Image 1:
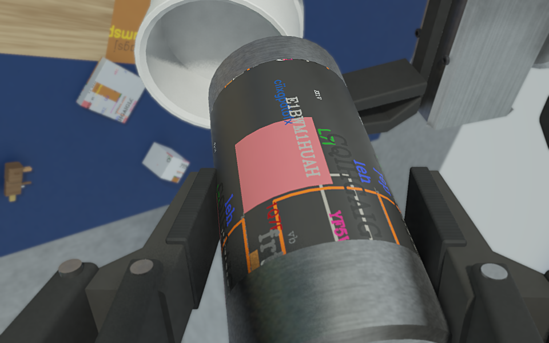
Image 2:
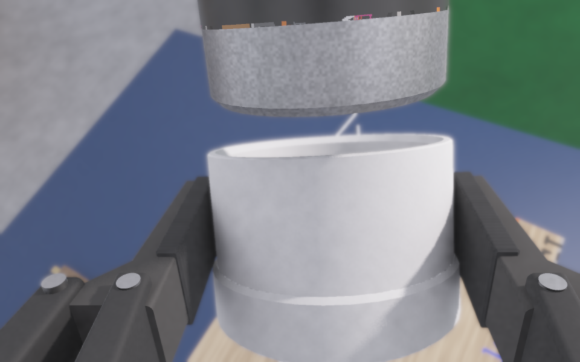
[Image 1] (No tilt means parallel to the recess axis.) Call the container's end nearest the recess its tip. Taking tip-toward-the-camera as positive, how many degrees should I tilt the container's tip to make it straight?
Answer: 2 degrees
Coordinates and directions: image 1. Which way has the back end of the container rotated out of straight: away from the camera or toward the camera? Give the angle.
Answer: Toward the camera, 2°
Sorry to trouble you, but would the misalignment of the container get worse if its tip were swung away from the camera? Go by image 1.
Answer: Yes
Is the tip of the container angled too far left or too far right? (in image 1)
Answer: Too far left
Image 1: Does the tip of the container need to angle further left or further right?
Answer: Further right
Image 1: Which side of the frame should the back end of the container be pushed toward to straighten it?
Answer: Left
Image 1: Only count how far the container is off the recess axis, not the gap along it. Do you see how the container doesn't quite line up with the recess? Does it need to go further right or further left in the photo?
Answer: It needs to go further left.
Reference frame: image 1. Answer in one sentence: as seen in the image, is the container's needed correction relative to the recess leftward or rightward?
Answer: Its needed correction is leftward.
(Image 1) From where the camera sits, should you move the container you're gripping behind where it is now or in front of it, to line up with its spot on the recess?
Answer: Behind
